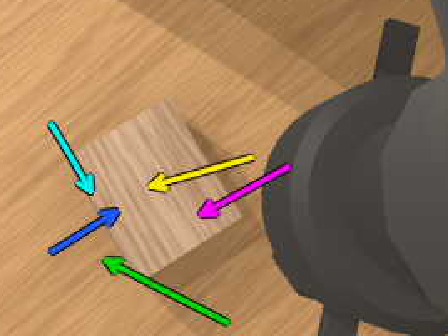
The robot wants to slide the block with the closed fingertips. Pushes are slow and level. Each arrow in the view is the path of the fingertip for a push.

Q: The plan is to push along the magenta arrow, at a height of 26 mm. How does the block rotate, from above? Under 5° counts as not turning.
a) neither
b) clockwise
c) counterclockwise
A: b
